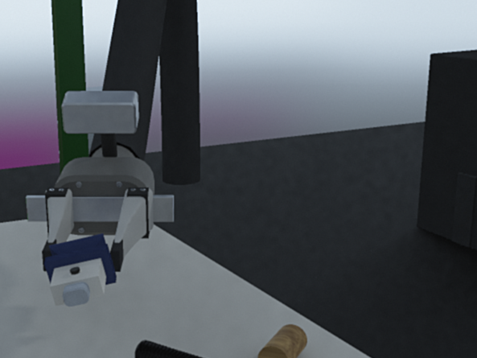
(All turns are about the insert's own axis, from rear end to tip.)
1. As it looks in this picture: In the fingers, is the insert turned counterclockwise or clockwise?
Counterclockwise
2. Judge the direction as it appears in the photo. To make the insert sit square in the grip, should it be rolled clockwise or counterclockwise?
Clockwise
